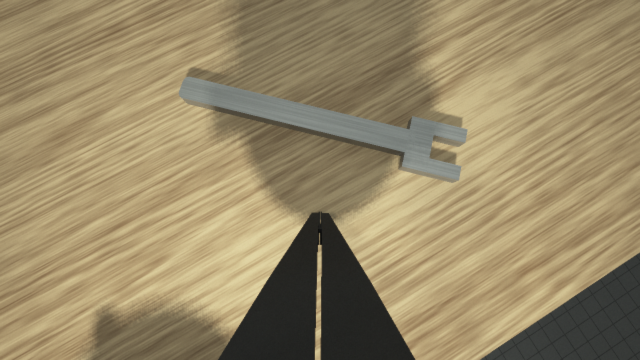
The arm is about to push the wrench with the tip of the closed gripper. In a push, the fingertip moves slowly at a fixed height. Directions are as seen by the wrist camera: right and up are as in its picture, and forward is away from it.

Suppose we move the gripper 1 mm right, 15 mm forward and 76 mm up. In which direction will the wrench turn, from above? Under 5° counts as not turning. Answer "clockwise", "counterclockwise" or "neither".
clockwise

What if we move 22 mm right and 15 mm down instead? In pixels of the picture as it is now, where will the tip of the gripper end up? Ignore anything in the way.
(358, 243)
